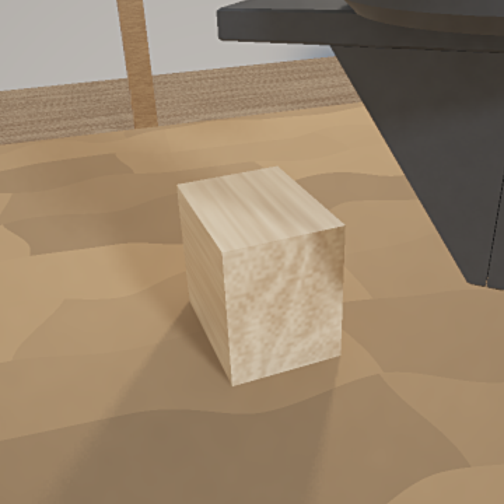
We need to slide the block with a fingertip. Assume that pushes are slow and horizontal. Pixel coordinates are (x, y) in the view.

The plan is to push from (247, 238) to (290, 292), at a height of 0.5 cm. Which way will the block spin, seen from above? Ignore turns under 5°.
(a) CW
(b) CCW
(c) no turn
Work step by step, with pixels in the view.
In the view, it goes mostly down.
The center of mass is at (256, 268). Projected to the push's height, it's at (258, 312).
The push's line passes right of the center of mass.
Pushing down, right of the center of mass, turns it clockwise.
Answer: a
